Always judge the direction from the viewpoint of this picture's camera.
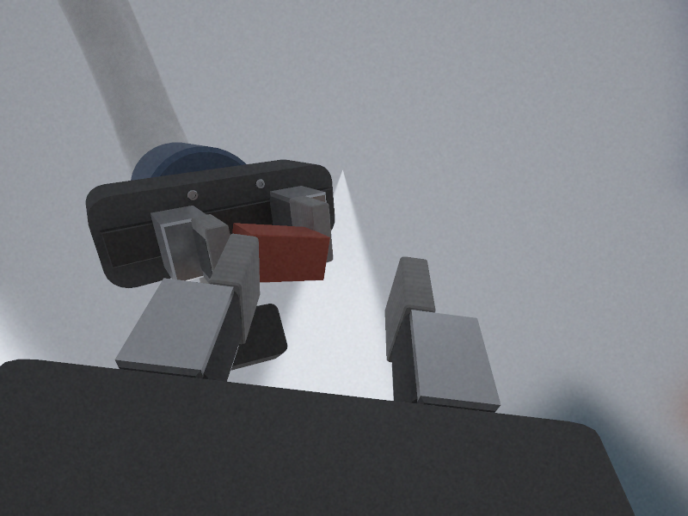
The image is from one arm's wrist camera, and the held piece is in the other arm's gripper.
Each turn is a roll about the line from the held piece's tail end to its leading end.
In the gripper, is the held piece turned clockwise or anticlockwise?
Clockwise
